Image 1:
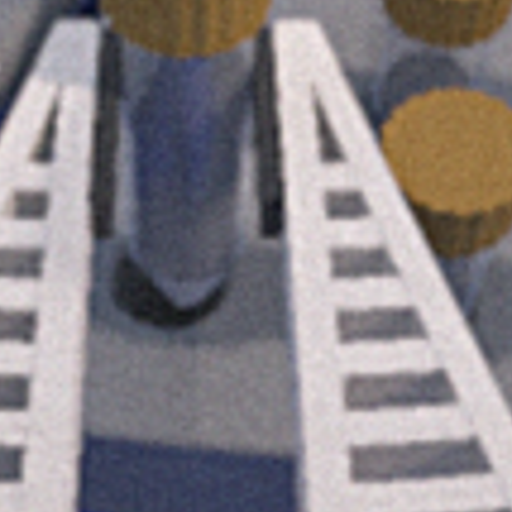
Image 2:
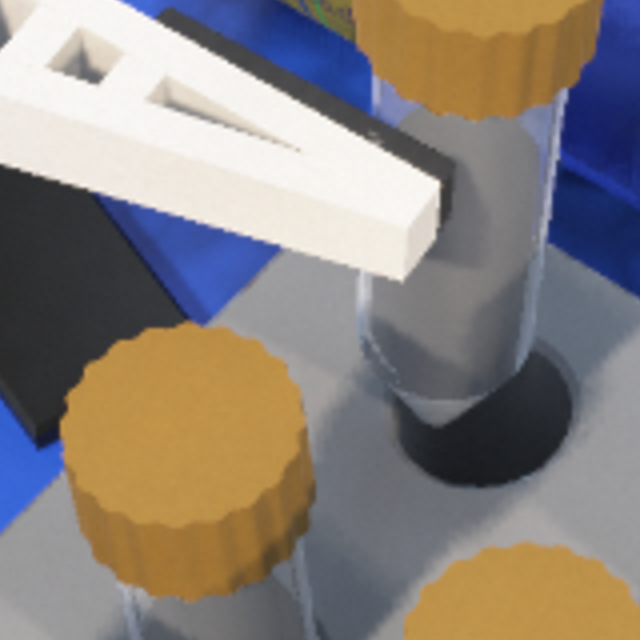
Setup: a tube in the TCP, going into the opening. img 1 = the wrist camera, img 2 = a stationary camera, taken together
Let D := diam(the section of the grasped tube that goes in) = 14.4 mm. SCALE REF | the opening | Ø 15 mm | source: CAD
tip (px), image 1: (186, 296)
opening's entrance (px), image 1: (170, 277)
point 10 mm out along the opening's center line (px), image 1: (171, 240)
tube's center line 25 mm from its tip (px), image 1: (186, 178)
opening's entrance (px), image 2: (481, 406)
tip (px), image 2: (436, 407)
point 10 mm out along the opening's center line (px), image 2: (475, 337)
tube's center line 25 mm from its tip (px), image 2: (453, 242)
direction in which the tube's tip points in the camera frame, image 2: [-0.11, 0.53, 0.84]
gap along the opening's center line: 0.4 mm
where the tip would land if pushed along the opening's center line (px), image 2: (437, 409)
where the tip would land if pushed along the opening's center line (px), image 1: (186, 297)
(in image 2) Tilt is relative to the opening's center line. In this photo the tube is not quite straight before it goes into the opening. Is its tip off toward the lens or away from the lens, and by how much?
Away from the lens, 3°
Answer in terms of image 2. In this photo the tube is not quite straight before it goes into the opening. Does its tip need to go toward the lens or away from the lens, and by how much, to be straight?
Toward the lens, 3°
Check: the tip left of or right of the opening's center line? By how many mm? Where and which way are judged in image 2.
3.7 mm left
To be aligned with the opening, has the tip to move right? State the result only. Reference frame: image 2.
yes
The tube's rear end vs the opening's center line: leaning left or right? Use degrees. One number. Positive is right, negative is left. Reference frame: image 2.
+6
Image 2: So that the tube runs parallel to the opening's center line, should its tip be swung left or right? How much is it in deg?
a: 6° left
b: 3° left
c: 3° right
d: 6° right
d
